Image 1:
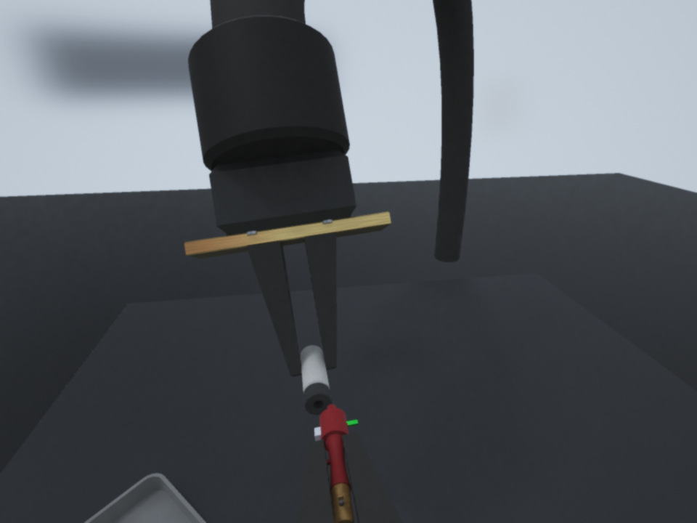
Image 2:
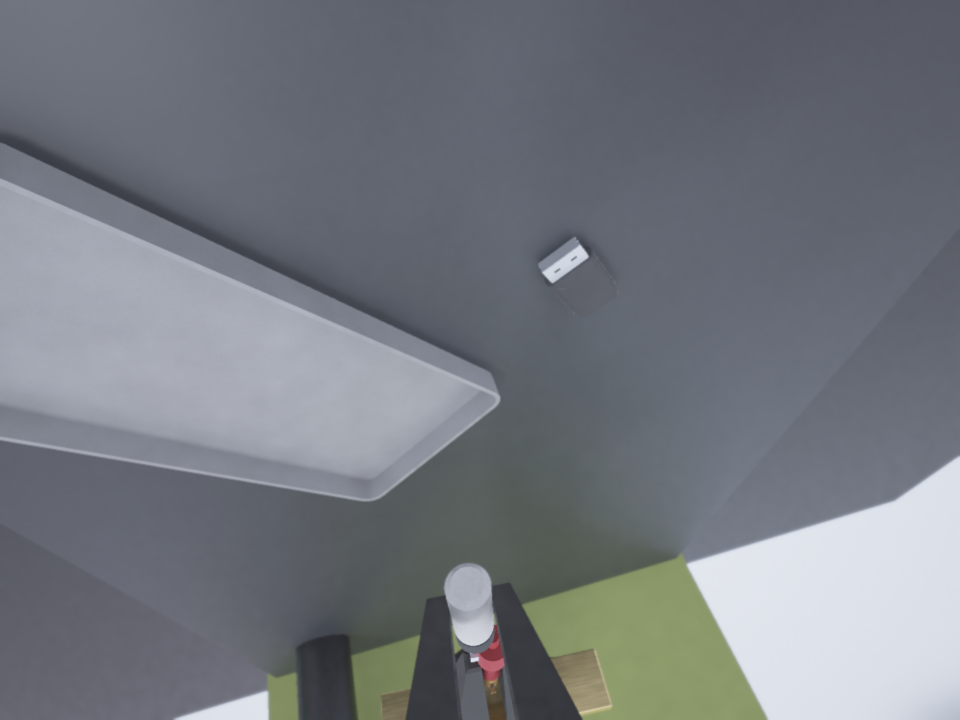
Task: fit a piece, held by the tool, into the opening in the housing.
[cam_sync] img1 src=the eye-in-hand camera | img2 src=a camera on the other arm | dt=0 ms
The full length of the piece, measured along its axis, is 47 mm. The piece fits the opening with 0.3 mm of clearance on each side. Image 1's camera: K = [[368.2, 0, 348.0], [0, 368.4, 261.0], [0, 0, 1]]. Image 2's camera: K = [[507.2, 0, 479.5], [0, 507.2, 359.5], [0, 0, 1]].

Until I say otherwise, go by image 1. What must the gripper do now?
Tilt the piece's rear end 3° to the right, pivoting on its tip. Shift the piece 5 mm to the left and 1 mm further from the camera. Then push it straight in.
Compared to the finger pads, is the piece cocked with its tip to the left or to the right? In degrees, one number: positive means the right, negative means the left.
3
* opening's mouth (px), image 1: (318, 404)
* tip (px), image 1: (331, 407)
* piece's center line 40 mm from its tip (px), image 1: (342, 503)
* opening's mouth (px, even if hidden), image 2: (475, 632)
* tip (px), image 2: (493, 636)
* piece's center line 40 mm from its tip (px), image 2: (490, 673)
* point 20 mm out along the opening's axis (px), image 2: (478, 652)
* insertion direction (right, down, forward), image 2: [-0.04, -0.70, -0.71]
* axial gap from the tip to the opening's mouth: 4 mm
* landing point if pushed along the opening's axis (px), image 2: (492, 632)
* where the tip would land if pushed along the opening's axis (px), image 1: (330, 400)
